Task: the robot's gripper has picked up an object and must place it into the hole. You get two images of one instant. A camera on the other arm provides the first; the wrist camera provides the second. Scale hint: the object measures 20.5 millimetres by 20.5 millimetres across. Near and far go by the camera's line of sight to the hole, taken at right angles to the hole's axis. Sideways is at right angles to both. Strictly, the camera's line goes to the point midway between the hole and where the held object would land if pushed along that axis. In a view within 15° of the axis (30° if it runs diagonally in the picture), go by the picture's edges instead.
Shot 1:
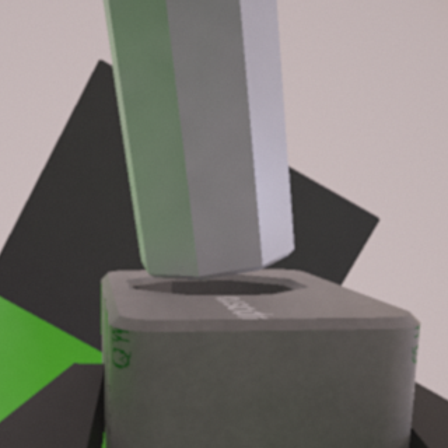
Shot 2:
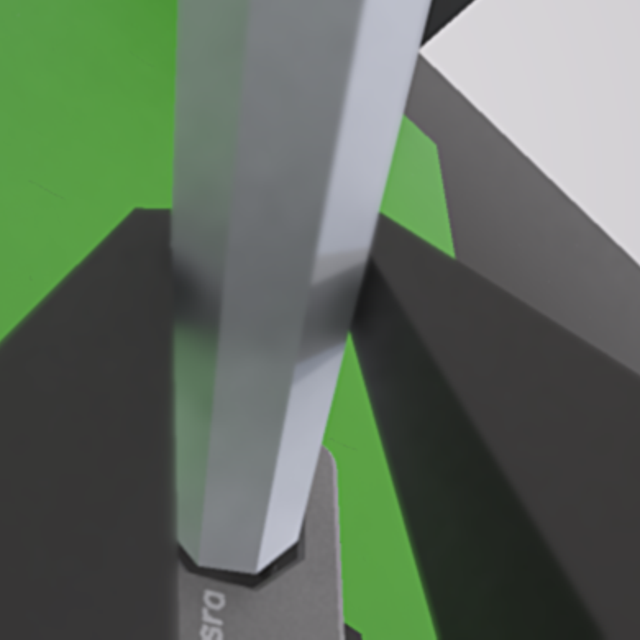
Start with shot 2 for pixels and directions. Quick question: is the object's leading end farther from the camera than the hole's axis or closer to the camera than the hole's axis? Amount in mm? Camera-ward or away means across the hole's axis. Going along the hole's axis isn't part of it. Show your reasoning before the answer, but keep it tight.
Shot 2: tip at (230, 508), hole at (227, 510)
Shot 1: tip at (215, 260), hole at (214, 283)
Let g be the gap along the axis, d the offset away from shot 2's camera, and s the offset to the right in shot 2
s ≈ 0.3 mm
In shot 2 it looks 0.5 mm out along the axis: 0.6 g + 0.8 d = 0.5
In shot 1 it looks 3.3 mm out along the axis: 0.99 g + 0.12 d - 0.01 s = 3.3
Solving: g = 3.6 mm, d = -2.1 mm
So: 2.1 mm closer
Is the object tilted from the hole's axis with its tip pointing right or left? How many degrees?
7° right
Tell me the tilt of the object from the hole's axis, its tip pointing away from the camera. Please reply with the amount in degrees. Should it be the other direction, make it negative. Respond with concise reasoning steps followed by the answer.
If it were straight, the object would be seen about 37° from end-on
It's seen about 29° from end-on
Its back end leans 37 - 29 = 8° closer to the camera, so its tip points farther from the camera
So: +8
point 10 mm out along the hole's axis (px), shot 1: (215, 214)
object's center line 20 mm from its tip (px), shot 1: (199, 114)
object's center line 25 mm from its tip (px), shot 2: (242, 416)
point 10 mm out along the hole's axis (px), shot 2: (242, 472)
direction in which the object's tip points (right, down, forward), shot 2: [0.01, 0.75, 0.66]
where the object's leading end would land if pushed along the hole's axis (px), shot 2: (225, 521)
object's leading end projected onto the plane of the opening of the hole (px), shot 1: (215, 285)
